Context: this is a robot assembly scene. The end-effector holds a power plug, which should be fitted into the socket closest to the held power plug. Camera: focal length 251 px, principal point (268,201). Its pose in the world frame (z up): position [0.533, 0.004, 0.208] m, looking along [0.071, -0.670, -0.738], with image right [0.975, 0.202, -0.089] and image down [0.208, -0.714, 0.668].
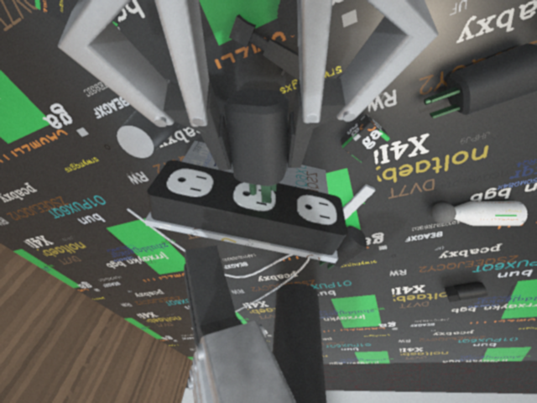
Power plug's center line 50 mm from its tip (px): (257,123)

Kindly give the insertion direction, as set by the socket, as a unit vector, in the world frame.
[0.00, -1.00, 0.00]

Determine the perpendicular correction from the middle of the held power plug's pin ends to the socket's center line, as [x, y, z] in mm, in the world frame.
[-4.3, 0.0, -0.3]
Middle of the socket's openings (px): (255,195)

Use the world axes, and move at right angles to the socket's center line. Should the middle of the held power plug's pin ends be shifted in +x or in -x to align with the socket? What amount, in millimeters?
-x, 4.3 mm

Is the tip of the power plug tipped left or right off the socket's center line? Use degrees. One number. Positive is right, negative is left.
+12.9
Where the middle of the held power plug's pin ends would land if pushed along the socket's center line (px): (261,197)
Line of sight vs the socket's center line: 48.5°

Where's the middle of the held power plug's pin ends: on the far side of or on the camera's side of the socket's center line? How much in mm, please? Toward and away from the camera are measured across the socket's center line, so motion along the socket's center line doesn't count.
Camera's side, 0.1 mm
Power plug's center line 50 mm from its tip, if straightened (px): (279,125)
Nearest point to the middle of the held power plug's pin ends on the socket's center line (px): (255,193)

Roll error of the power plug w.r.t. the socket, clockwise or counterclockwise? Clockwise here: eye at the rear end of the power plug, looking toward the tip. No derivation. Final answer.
Clockwise

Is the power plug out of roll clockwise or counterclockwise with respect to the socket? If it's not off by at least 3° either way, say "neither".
Clockwise
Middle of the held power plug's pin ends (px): (261,195)
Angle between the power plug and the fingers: 25.5°
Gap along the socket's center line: 1.9 mm
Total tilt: 13.0°
